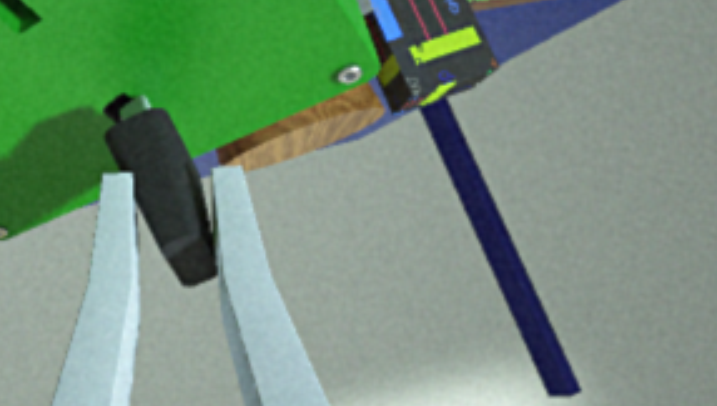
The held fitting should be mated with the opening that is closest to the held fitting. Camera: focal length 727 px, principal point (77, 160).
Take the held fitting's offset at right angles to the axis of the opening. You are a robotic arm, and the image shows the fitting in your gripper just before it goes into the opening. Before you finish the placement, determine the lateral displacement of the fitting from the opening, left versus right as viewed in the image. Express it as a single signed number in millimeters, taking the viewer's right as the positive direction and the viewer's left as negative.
+2.3 mm
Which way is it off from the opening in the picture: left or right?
Right
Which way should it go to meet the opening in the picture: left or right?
Left
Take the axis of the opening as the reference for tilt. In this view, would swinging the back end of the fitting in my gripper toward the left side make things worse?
No
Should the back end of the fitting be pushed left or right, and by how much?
Left, 10°
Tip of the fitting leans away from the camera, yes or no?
Yes
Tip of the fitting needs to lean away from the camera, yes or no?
No
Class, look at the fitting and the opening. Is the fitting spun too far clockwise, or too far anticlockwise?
clockwise
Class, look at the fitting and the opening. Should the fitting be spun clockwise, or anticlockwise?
anticlockwise
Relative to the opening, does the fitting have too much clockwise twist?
Yes.
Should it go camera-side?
No.
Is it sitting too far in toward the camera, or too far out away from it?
Too far in toward the camera
